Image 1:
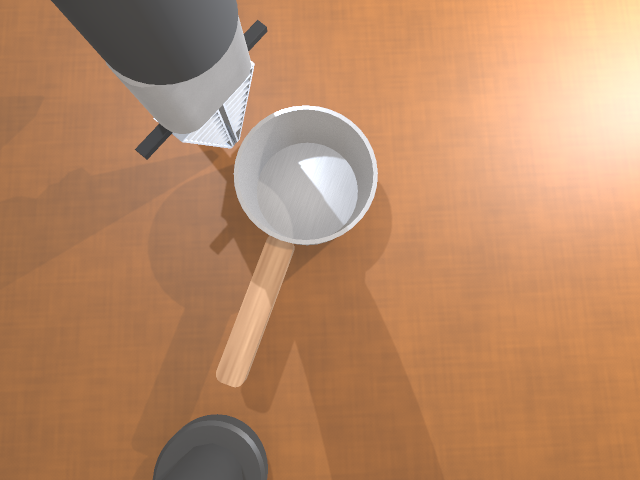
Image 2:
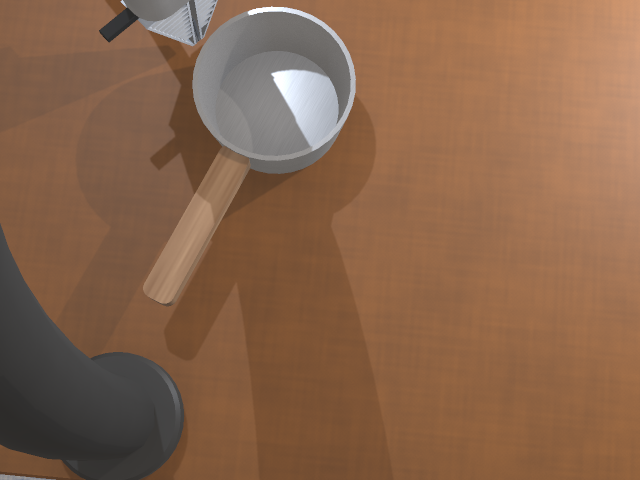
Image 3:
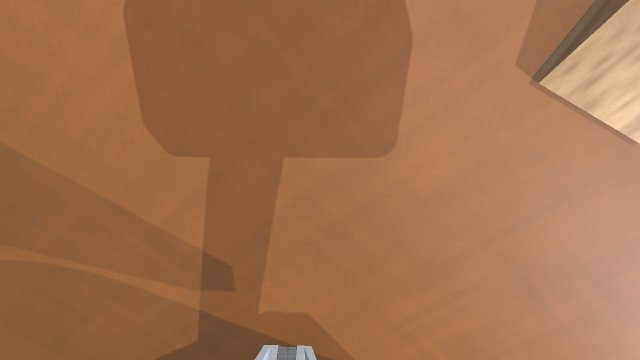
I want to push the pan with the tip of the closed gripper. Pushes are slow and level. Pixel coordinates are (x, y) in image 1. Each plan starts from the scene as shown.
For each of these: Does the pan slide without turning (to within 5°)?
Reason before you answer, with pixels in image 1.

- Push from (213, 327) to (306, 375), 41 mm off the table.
Center of mass: (303, 194)
Looking along the push, its line passes 131 mm right of the center of mass.
Pushing on the right turns it counterclockwise.
Answer: No.

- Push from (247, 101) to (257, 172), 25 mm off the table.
Center of mass: (303, 194)
Looking along the push, its line passes 37 mm right of the center of mass.
Pushing on the right turns it counterclockwise.
Answer: No.
